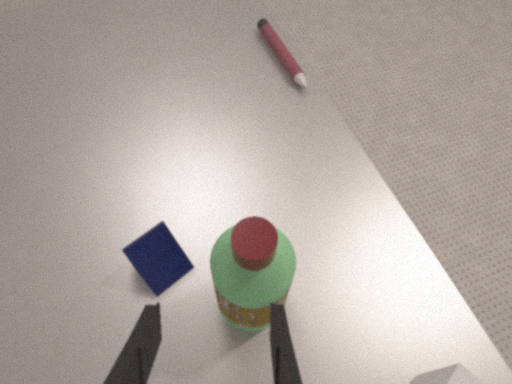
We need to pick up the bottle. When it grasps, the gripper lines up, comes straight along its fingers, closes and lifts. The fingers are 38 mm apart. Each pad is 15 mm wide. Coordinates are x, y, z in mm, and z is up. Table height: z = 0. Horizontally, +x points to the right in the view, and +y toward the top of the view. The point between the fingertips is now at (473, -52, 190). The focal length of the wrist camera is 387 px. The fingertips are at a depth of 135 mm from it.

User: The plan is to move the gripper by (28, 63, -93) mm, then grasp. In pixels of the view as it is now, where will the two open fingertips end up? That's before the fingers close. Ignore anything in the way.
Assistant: (244, 253) and (303, 253)

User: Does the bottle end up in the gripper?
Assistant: No.
